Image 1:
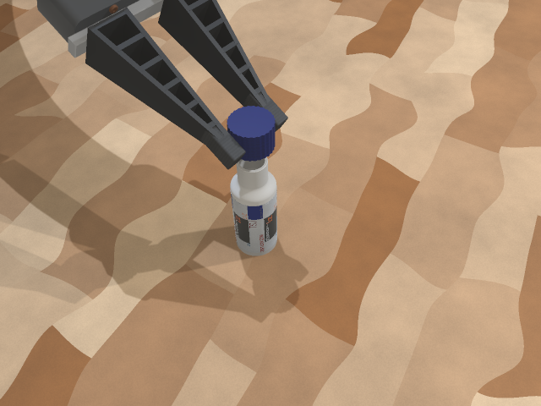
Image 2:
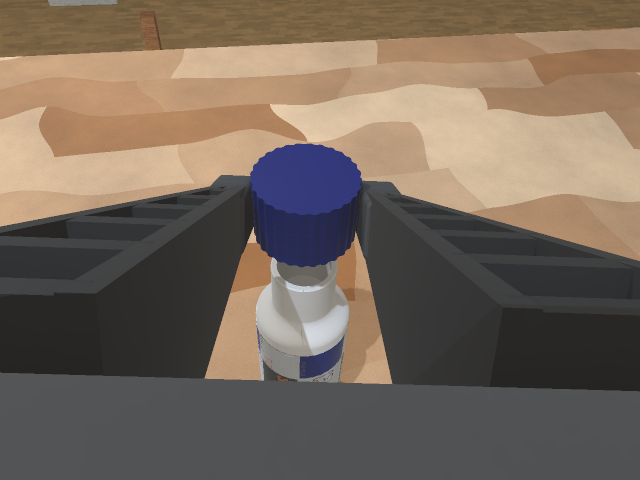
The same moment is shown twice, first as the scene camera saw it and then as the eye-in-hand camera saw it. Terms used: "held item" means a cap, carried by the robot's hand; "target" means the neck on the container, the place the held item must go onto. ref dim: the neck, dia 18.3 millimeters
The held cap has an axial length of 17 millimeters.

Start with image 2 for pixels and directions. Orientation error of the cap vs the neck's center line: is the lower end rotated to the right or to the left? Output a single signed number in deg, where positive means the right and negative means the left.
0
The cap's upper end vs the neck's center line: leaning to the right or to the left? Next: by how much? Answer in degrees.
0 deg
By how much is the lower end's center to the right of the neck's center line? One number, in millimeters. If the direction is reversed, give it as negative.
-0.1
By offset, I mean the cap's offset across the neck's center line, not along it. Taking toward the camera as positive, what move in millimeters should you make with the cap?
0.9 mm
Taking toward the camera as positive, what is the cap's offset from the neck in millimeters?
-0.9 mm
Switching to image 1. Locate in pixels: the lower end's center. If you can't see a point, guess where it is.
(252, 144)
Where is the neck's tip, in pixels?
(251, 160)
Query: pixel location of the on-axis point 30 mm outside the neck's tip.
(249, 121)
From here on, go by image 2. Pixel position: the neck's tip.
(304, 264)
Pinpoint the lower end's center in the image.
(305, 228)
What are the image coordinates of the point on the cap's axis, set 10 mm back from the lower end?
(305, 199)
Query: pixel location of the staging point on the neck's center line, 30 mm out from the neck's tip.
(306, 179)
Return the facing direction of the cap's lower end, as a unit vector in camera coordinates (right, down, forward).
[-0.04, 0.69, 0.73]
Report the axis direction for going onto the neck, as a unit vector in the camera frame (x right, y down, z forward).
[-0.04, 0.68, 0.73]
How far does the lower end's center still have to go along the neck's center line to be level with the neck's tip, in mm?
13.0 mm
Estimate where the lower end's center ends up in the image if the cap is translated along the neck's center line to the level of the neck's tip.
(304, 262)
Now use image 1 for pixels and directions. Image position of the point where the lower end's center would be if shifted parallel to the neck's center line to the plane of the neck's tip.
(253, 161)
